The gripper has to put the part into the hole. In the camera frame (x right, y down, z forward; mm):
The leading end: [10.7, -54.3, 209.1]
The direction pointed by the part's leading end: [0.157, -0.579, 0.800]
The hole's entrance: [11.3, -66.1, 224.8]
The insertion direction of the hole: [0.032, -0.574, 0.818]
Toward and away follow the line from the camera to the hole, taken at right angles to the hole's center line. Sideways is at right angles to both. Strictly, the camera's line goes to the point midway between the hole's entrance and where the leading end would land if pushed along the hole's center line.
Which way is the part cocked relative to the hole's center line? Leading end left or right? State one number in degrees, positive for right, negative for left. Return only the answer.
7
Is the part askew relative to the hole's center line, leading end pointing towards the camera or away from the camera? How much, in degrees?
0°
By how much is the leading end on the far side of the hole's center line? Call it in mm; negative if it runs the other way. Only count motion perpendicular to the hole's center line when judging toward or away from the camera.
0.6
